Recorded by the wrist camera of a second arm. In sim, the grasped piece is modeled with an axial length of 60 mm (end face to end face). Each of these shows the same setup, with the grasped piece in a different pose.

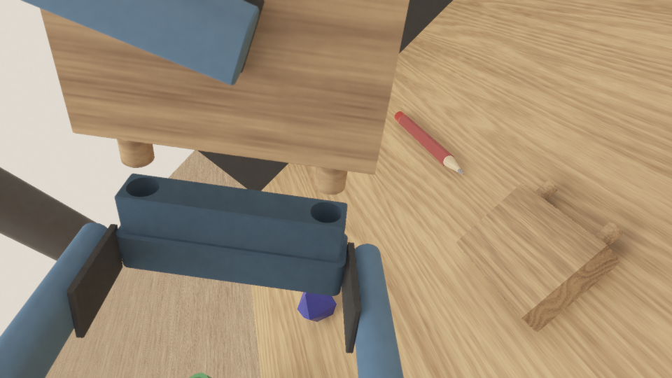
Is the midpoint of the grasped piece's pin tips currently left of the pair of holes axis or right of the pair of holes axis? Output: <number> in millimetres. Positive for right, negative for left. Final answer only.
0
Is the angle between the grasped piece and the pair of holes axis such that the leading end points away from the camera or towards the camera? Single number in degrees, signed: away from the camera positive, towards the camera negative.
0
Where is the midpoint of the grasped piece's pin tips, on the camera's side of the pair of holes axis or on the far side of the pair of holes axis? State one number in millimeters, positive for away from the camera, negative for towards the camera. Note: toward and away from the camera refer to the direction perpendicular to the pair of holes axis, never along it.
0
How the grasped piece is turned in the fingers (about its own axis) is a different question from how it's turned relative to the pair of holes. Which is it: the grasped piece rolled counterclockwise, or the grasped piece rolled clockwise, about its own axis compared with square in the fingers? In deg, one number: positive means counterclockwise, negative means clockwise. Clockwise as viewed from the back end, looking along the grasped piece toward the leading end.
0
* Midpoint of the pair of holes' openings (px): (234, 199)
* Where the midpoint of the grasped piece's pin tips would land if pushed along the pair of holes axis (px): (234, 199)
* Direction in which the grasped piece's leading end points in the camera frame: [-0.11, 0.79, 0.61]

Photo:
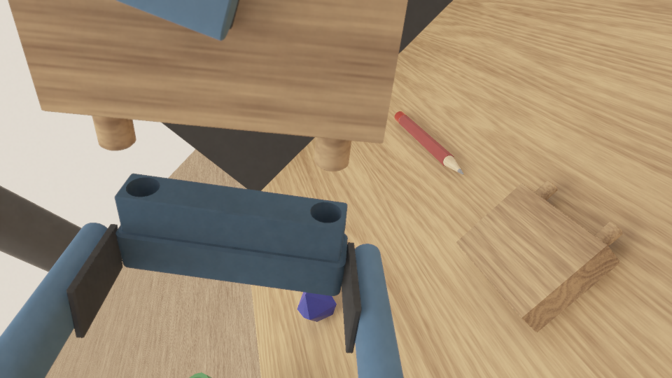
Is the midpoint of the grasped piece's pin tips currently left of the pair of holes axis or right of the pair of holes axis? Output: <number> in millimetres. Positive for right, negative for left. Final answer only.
-2
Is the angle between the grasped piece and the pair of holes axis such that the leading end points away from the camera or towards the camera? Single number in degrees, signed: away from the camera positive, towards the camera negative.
-2
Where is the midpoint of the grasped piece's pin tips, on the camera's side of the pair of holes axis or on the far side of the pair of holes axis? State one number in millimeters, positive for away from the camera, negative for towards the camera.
-6
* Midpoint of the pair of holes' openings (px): (234, 199)
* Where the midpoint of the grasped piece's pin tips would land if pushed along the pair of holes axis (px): (227, 215)
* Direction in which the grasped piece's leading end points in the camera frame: [-0.09, 0.80, 0.59]

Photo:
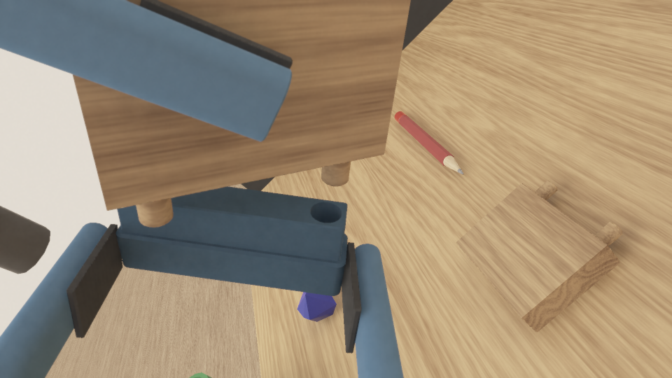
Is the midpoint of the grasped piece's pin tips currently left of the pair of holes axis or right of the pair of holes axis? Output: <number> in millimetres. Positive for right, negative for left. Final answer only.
4
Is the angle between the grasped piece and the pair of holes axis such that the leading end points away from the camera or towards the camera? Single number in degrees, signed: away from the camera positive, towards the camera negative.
-2
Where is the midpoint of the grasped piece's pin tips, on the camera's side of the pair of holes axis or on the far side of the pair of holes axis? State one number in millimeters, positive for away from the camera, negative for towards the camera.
0
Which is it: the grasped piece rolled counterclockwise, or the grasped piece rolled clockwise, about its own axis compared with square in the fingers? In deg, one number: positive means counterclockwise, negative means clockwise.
23
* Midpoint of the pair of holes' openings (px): (234, 199)
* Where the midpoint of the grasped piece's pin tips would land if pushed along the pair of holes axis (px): (252, 198)
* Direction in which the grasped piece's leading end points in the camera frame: [-0.08, 0.81, 0.58]

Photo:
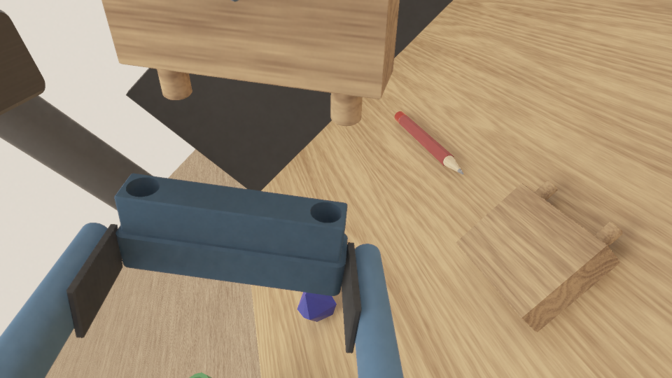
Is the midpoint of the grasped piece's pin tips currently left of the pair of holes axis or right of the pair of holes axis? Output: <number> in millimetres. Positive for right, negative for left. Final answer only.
6
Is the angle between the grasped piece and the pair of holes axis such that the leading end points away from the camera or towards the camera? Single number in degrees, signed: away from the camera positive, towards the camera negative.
-1
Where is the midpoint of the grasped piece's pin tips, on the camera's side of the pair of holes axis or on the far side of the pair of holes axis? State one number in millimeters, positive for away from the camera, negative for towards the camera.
16
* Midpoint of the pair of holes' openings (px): (234, 199)
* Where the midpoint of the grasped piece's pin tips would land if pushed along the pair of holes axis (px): (258, 162)
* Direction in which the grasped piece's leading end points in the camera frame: [-0.01, 0.79, 0.61]

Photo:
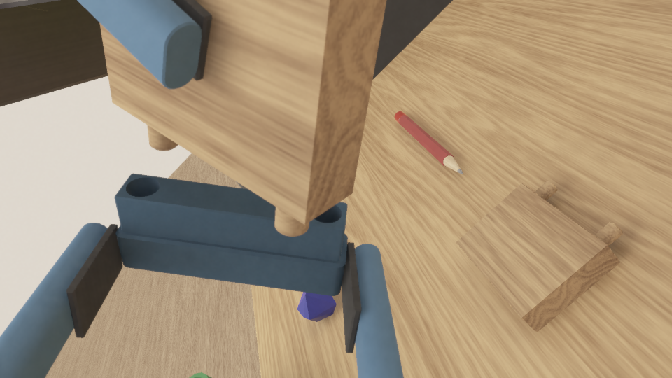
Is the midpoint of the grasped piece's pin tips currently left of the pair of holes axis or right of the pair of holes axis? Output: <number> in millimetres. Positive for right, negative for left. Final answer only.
-3
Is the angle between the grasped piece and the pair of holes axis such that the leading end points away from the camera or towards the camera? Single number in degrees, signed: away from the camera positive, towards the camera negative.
-3
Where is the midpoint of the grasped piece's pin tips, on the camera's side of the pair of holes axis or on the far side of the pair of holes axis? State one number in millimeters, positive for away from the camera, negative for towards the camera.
1
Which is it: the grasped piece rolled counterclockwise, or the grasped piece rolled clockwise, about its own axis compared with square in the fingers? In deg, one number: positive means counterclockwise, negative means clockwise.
0
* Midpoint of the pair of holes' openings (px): (234, 199)
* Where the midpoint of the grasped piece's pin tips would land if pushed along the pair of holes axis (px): (222, 198)
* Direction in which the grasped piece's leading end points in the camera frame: [-0.12, 0.82, 0.57]

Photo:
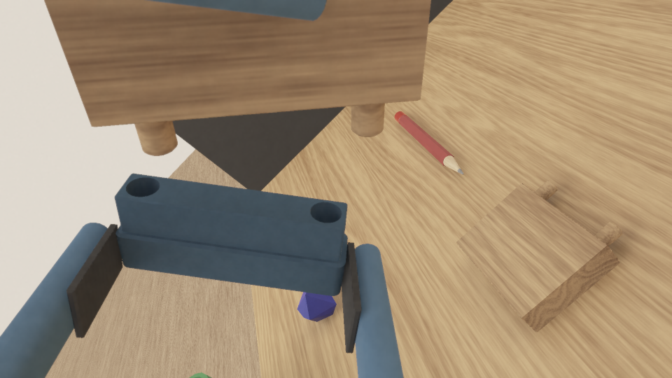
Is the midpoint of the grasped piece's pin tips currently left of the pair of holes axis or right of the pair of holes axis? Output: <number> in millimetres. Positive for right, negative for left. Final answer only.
7
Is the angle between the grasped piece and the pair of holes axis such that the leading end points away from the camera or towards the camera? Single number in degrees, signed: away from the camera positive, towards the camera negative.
-1
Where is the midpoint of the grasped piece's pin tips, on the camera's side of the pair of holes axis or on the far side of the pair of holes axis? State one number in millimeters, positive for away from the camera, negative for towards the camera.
-2
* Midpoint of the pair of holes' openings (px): (234, 199)
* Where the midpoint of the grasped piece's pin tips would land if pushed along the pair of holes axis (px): (264, 203)
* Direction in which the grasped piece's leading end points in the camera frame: [0.01, 0.79, 0.61]

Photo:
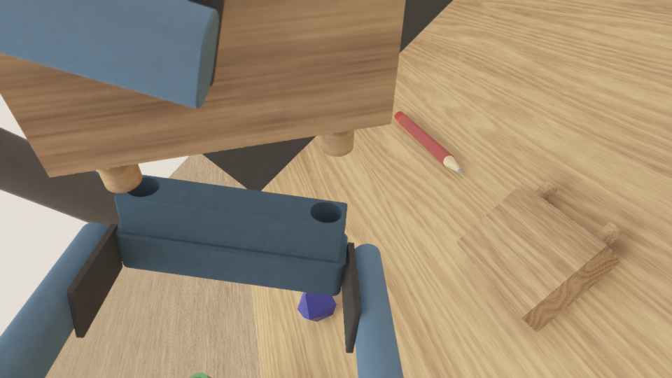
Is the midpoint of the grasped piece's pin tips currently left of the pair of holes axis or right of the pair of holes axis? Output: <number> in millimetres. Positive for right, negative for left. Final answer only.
0
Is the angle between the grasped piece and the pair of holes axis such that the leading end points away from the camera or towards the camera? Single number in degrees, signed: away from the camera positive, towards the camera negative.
7
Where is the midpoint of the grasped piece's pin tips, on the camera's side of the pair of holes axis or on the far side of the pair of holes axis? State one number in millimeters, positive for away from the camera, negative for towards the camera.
-7
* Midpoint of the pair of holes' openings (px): (234, 199)
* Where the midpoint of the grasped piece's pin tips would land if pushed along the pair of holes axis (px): (236, 217)
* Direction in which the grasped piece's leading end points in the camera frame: [-0.01, 0.70, 0.71]

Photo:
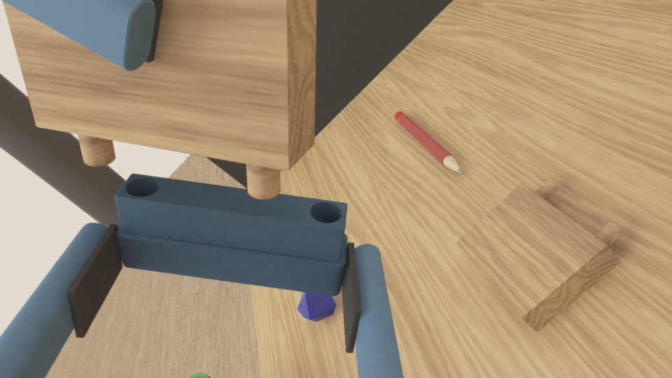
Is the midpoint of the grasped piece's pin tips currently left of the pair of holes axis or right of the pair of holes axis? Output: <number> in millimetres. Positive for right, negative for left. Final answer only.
-13
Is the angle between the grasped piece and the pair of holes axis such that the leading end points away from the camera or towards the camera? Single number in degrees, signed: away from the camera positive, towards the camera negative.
-11
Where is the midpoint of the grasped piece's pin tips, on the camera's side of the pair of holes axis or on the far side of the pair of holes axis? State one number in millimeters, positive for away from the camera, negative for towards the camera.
5
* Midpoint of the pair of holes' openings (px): (234, 199)
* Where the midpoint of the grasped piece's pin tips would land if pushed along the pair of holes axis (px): (179, 191)
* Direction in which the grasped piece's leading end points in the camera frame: [-0.03, 0.89, 0.46]
